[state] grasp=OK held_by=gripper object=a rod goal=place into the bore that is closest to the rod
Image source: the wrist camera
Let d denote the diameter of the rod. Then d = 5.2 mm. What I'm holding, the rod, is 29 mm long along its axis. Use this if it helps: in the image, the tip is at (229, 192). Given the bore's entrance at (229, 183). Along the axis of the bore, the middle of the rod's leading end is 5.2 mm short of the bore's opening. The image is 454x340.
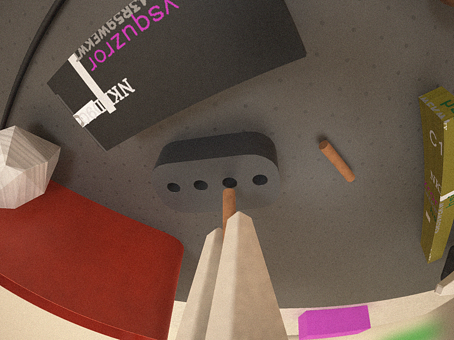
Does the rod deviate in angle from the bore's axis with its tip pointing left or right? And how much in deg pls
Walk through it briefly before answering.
Tip at (229, 192)
10 mm back along its center line: (229, 211)
If it were straight, that would be at (227, 210)
The difference has a component of 2.2 px right
At about 2.53 px/mm, that's 2.2 / 2.53 = 0.9 mm
Its rear end leans asin(0.9 / 10) = 5° that way, so its tip points left
=> 5° left
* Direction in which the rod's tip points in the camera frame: [-0.01, -0.73, 0.68]
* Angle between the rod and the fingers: 9°
